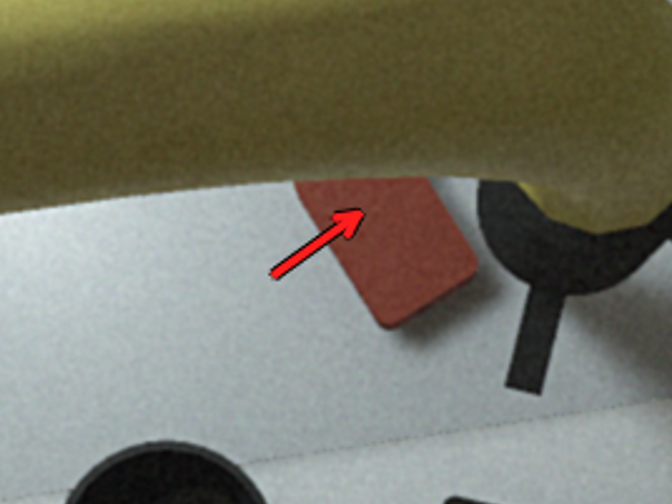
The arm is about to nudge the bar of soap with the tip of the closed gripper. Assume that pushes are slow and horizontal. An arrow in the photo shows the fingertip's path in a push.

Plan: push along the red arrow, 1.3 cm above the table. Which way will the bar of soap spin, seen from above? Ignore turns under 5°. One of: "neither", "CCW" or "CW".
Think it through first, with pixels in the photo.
The push goes from [274, 274] to [358, 214].
In the photo, it goes mostly right.
The center of mass is at [385, 227].
The push's line passes above the center of mass.
Pushing right, above the center of mass, turns it clockwise.
Answer: CW
